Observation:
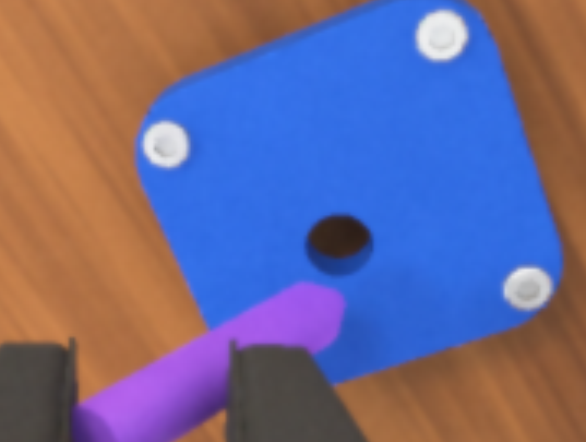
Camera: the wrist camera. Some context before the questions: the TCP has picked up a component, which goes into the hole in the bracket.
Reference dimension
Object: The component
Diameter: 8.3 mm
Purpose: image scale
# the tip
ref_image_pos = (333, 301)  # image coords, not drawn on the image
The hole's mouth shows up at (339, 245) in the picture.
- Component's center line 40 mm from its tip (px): (113, 431)
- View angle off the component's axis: 40 degrees
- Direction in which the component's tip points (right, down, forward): [0.65, -0.37, 0.66]
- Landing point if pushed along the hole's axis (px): (334, 267)
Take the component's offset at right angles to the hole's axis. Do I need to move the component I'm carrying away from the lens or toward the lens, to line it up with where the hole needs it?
I need to move it toward the lens.
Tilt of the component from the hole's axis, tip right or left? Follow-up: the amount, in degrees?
Right, 33 degrees
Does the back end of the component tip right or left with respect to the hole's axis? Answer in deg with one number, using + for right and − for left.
-33
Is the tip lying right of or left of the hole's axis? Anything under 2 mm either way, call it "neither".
neither
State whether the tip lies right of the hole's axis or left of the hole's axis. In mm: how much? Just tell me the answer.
Left, 0.6 mm
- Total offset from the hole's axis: 3.1 mm
